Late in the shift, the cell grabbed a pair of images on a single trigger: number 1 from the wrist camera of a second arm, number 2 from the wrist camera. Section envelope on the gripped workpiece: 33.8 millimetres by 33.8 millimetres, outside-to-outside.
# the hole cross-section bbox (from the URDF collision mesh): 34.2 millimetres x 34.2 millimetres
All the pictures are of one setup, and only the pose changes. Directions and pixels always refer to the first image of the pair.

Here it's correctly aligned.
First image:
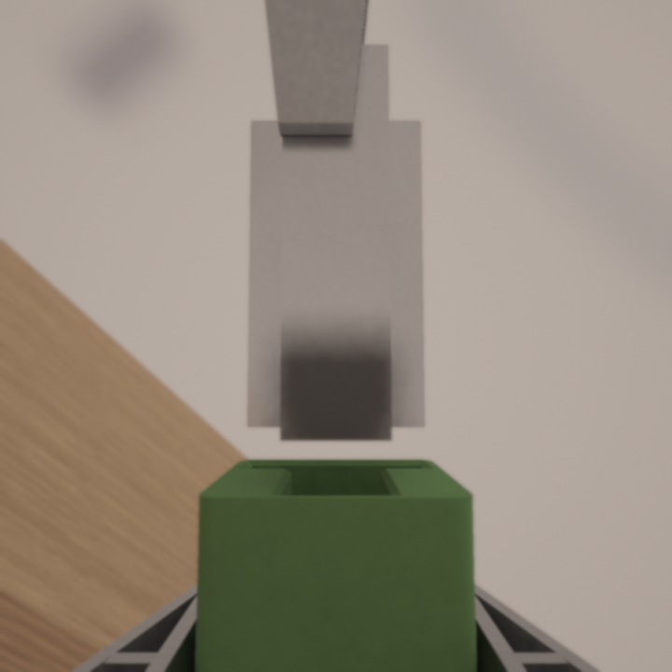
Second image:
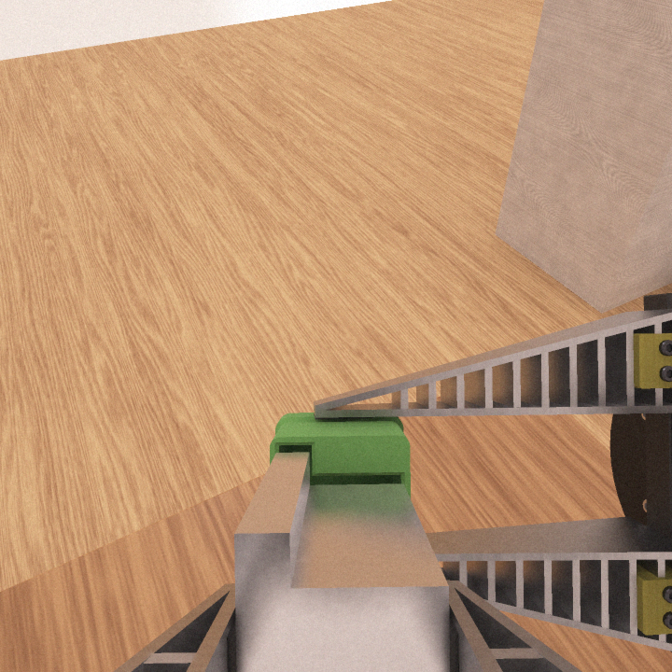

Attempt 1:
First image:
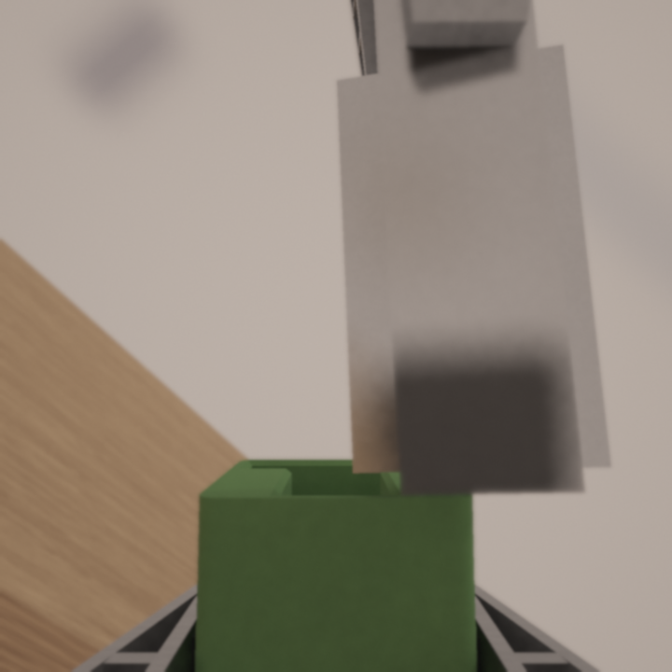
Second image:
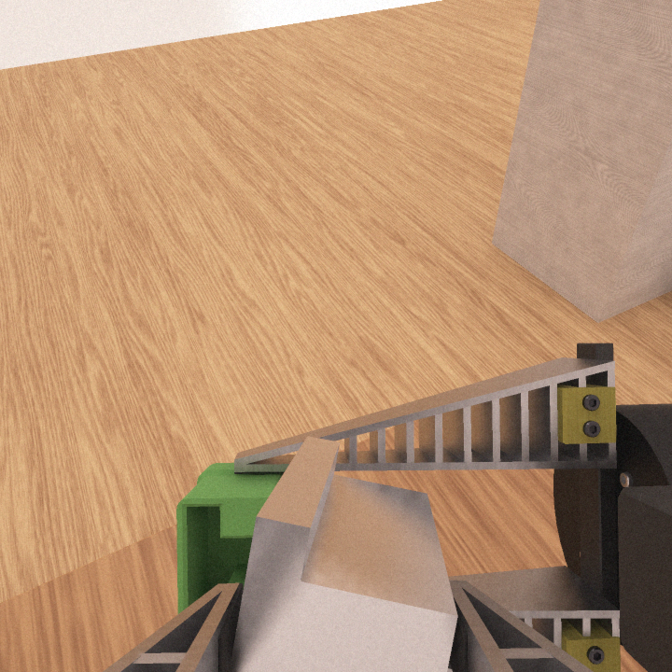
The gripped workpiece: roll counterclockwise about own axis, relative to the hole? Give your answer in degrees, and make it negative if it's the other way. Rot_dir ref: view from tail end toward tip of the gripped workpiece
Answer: -11
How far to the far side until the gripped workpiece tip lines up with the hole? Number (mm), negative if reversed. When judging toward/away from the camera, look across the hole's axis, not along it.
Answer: 28
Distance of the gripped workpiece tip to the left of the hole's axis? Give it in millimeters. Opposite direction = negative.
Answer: -20
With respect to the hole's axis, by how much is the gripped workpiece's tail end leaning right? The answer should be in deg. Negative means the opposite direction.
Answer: -3
